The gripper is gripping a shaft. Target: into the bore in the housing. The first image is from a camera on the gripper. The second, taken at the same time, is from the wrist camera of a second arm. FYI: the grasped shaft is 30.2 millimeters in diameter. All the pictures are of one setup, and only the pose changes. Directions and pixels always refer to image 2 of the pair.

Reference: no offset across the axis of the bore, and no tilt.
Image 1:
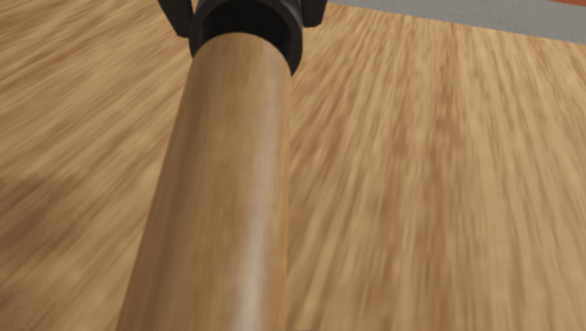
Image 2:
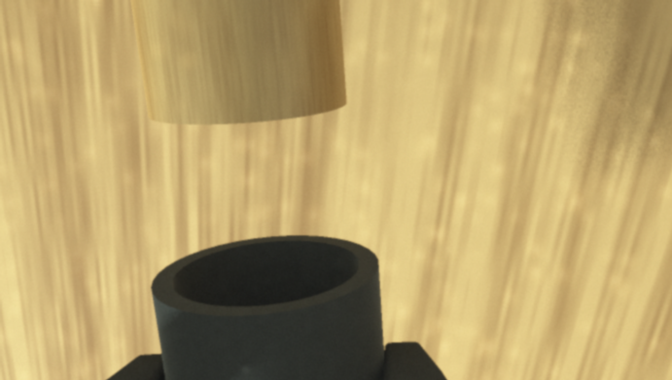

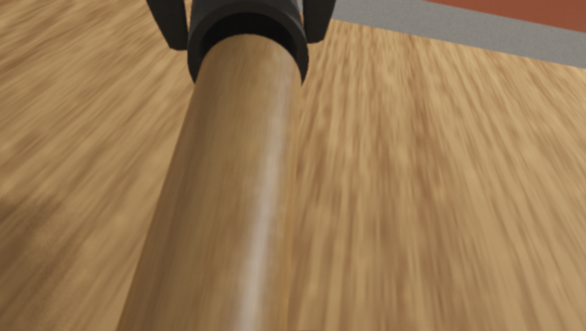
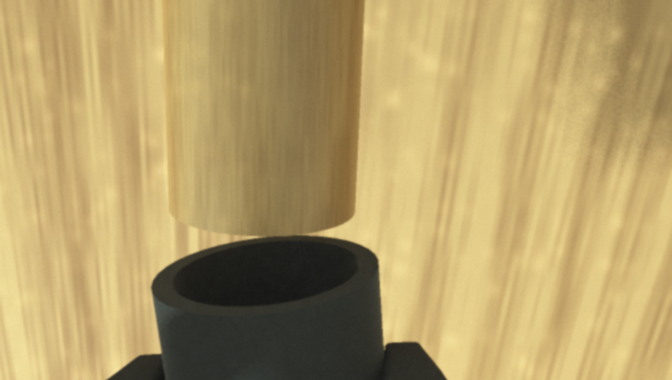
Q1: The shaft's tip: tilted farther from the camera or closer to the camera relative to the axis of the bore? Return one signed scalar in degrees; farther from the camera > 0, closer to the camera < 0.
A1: 1.7
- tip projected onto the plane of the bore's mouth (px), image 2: (270, 264)
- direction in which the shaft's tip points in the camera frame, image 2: [-0.07, 0.95, 0.31]
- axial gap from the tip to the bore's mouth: 10 mm

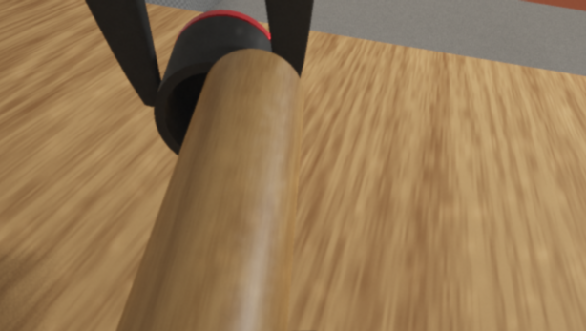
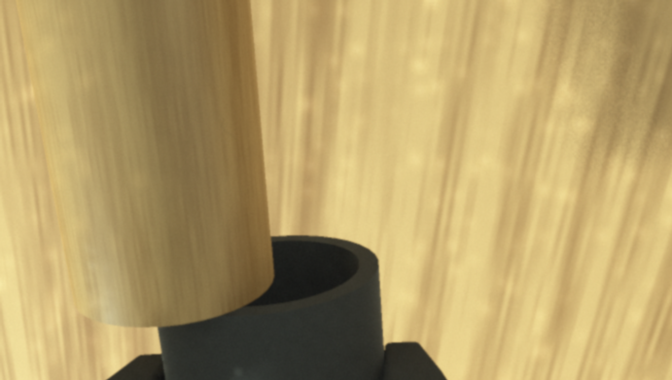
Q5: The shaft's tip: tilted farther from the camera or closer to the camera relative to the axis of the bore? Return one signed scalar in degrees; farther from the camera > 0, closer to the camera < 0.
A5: 3.1
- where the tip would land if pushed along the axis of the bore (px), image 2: (178, 288)
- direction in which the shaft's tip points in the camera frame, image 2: [0.01, 0.94, 0.35]
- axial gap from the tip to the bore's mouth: 1 mm
